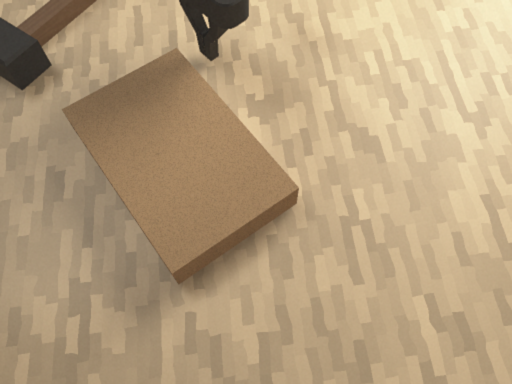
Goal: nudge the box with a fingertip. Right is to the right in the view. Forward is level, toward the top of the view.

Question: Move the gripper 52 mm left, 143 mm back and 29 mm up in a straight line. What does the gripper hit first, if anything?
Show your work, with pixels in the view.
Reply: Path of the gripper's tip: (209, 53) to (143, 149)
Height above the table: 8 mm to 37 mm
After 33 mm, a finger hits the box at (182, 54).
Answer: The box
